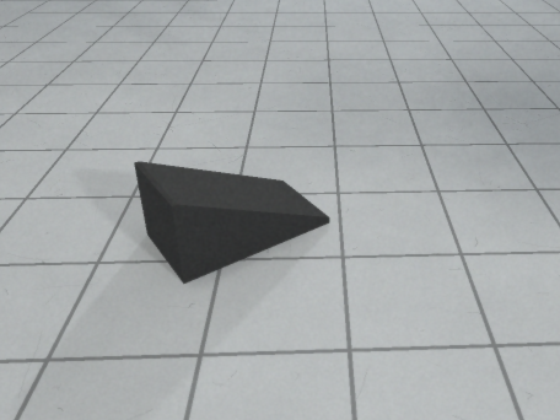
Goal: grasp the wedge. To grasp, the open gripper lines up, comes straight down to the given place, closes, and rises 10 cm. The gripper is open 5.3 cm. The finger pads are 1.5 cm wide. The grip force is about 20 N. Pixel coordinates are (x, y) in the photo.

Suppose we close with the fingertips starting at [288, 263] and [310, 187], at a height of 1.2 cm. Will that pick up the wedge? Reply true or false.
false
